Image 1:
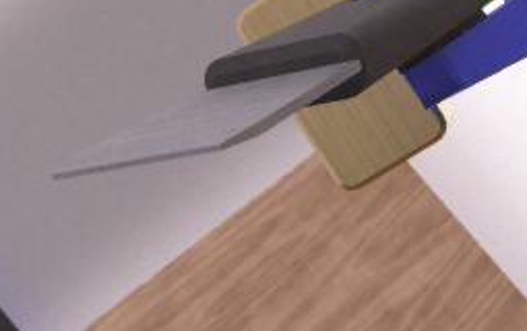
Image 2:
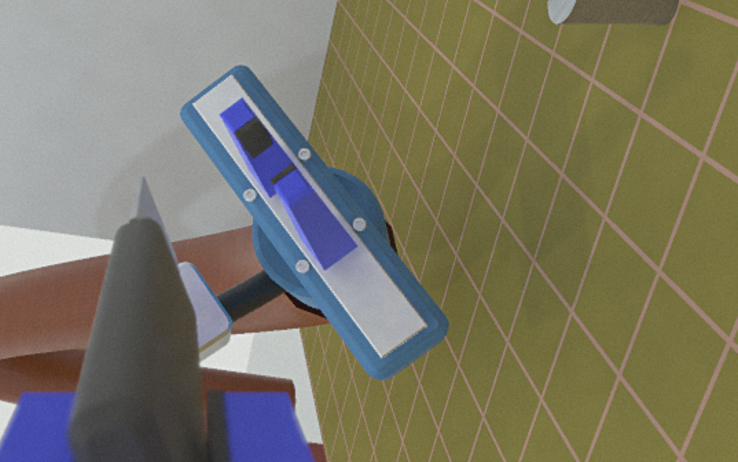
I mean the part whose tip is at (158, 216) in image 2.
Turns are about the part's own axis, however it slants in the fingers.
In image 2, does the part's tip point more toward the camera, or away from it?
Away

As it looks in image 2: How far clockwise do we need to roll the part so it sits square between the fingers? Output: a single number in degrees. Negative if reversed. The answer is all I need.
+21
